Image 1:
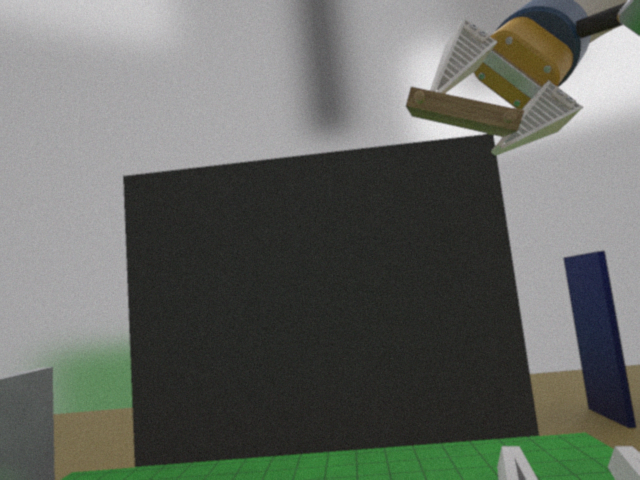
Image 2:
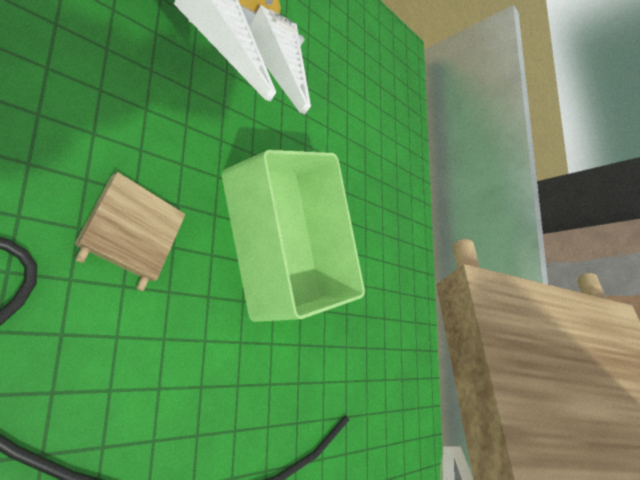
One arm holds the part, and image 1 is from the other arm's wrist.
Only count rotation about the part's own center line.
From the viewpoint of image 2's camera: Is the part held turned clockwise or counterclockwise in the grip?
clockwise
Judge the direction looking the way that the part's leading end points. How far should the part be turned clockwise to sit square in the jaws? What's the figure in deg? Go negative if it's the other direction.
-25
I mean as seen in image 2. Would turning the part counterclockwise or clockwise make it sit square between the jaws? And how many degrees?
counterclockwise, 25 deg
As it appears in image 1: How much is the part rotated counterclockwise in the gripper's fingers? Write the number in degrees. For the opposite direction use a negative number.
25
